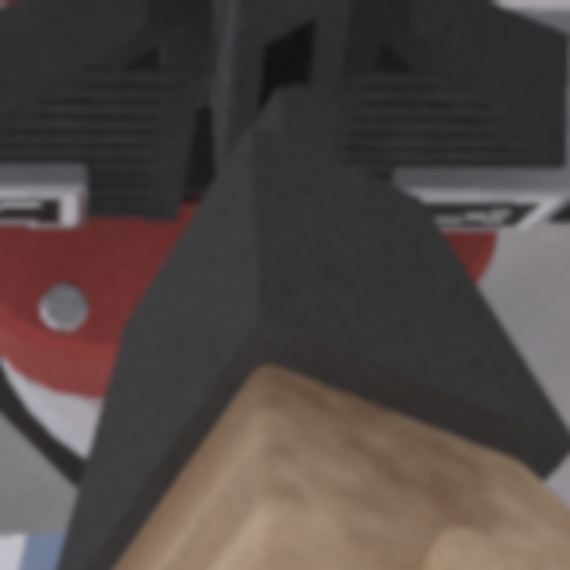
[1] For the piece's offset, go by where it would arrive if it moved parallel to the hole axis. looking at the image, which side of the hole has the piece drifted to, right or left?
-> left
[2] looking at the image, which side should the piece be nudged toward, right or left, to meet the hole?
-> right
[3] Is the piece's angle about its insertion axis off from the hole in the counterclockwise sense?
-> No.
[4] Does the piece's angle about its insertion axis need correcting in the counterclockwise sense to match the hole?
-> Yes.
